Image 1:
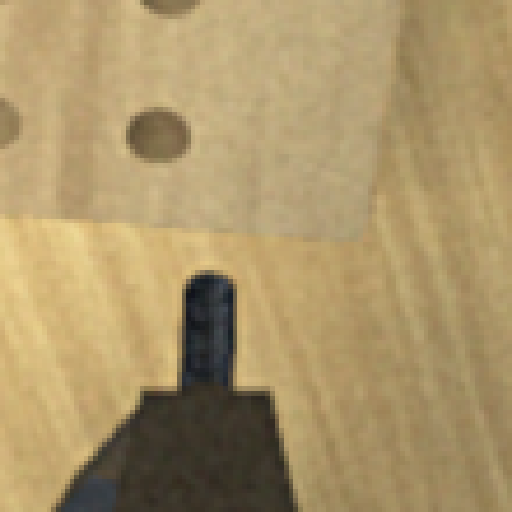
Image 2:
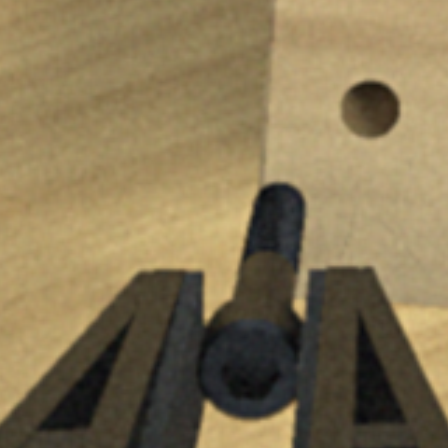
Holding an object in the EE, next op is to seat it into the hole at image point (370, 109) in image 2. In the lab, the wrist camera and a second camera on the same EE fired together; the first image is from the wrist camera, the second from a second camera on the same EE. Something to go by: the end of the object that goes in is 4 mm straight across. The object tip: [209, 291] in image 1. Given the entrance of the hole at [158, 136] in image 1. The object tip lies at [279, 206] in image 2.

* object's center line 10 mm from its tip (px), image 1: [206, 381]
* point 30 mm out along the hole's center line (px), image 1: [140, 401]
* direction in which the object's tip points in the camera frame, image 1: [0.02, -0.66, 0.75]
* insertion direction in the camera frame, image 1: [0.02, -0.66, 0.75]
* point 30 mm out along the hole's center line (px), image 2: [364, 271]
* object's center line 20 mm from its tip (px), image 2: [257, 334]
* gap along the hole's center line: 0.0099 m
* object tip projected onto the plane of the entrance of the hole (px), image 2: [288, 158]
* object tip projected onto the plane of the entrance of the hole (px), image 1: [212, 210]
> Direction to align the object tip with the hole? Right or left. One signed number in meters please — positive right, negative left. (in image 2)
0.0059
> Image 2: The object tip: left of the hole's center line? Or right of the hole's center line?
left
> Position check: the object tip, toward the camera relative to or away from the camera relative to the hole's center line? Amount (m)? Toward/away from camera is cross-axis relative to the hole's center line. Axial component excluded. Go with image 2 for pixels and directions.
away, 0.0046 m
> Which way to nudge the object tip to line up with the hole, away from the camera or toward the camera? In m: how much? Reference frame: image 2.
toward, 0.0046 m
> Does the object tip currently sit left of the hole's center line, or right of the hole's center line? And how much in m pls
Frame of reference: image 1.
right, 0.0042 m
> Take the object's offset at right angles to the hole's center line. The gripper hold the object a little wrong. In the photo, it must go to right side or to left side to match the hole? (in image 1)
Left side
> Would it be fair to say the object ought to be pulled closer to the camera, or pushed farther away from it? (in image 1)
pulled
